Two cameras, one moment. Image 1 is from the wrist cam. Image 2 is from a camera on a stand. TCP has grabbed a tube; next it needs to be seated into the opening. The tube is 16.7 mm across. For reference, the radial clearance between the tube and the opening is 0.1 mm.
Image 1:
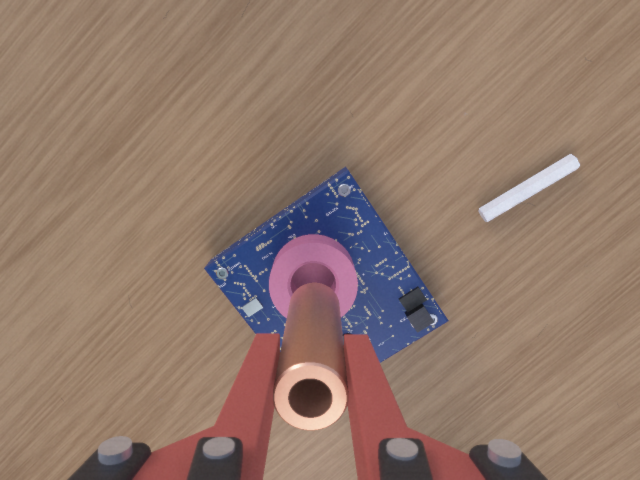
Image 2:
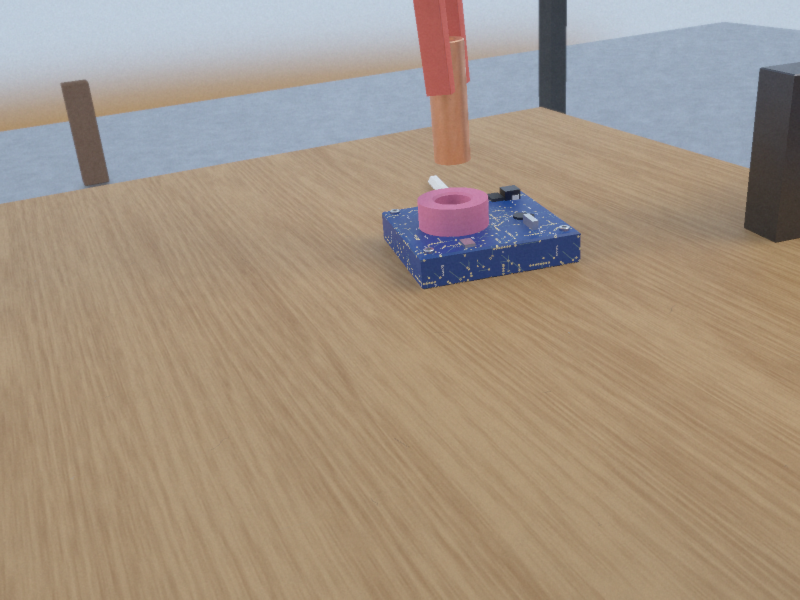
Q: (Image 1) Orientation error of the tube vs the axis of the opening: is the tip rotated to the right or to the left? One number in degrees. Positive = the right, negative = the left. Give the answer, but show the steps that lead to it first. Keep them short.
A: Tip at [314, 306]
50 mm back along its center line: [310, 389]
If it were straight, that would be at [314, 392]
The difference has a component of 3.7 px to the left
At about 4.43 px/mm, that's 3.7 / 4.43 = 0.8 mm
Its tail end leans asin(0.8 / 50) = 1° that way, so its tip points to the right
Answer: +1
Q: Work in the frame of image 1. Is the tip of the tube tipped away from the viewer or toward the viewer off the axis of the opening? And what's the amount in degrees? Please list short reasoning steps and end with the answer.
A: If it were straight, the tube would be seen about 22° from end-on
It's seen about 22° from end-on
Its tail end leans 22 - 22 = 0°
Answer: 0°
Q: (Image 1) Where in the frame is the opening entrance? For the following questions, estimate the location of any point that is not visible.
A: [313, 285]
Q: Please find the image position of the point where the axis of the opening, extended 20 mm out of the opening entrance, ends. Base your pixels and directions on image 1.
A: [313, 306]
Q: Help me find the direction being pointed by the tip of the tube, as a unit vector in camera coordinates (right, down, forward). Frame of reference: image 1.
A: [0.01, -0.23, 0.97]
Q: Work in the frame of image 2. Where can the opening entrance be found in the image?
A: [452, 198]
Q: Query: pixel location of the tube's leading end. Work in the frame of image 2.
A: [452, 159]
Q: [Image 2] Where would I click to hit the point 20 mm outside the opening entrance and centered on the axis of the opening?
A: [450, 156]
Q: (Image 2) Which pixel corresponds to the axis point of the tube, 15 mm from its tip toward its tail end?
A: [450, 127]
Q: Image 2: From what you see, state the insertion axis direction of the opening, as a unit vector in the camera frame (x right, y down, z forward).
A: [0.07, 0.91, 0.41]
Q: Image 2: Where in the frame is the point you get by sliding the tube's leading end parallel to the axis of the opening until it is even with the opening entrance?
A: [454, 197]
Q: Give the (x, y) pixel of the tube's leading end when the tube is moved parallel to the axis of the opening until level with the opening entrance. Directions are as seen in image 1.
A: [314, 287]
